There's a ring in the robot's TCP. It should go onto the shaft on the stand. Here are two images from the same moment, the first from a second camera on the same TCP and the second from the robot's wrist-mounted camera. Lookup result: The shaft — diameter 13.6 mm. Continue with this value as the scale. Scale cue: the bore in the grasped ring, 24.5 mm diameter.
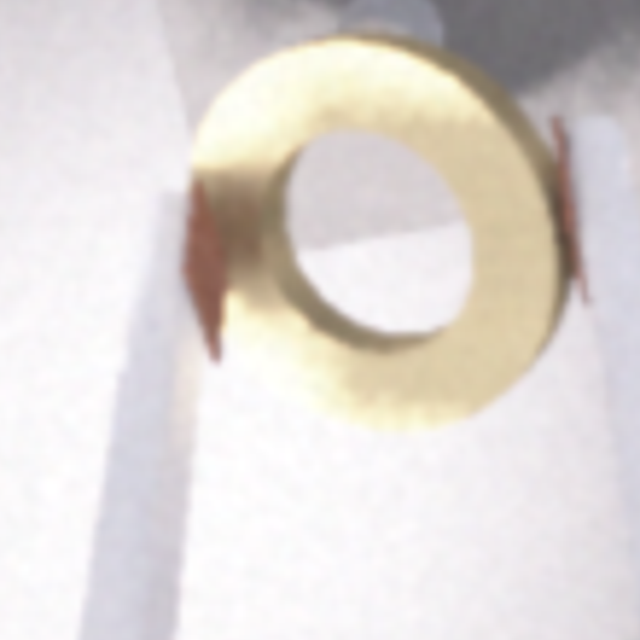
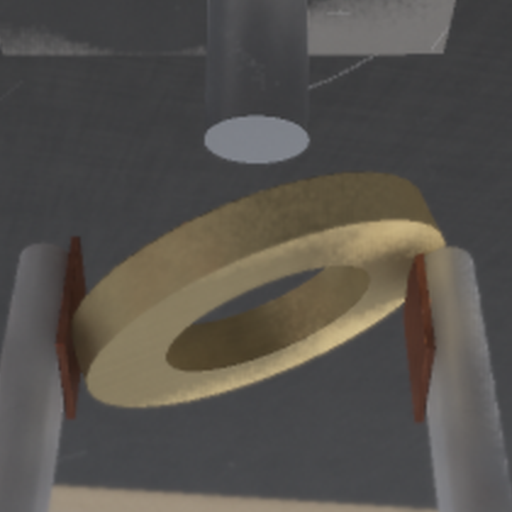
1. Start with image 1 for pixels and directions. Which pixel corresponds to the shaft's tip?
(374, 78)
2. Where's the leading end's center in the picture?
(388, 225)
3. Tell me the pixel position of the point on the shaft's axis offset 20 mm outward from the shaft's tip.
(361, 112)
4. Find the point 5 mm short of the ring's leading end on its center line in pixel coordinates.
(368, 240)
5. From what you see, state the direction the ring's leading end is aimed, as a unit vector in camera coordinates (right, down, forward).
[0.41, -0.27, 0.87]
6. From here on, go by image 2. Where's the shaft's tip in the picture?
(256, 140)
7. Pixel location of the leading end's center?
(249, 273)
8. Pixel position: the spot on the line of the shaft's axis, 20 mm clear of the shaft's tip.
(255, 286)
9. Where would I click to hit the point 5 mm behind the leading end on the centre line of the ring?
(265, 312)
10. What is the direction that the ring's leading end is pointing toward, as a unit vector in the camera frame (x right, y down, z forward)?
[-0.36, -0.84, 0.40]
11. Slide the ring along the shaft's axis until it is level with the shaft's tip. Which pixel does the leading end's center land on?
(250, 95)
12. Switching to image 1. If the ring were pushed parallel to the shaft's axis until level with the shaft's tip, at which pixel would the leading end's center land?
(400, 175)
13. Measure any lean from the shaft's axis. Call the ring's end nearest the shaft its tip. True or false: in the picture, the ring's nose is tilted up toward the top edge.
True
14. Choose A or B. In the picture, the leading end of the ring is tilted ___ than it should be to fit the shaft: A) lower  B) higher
B
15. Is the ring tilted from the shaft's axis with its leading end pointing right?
yes
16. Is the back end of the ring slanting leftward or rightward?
It slants leftward.
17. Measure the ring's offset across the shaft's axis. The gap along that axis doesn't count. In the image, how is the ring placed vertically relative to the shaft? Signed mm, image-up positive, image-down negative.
-11.6 mm
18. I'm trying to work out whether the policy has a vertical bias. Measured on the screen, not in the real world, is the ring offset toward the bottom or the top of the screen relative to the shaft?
Bottom
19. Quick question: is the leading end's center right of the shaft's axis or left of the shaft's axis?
right
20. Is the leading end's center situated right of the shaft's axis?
yes
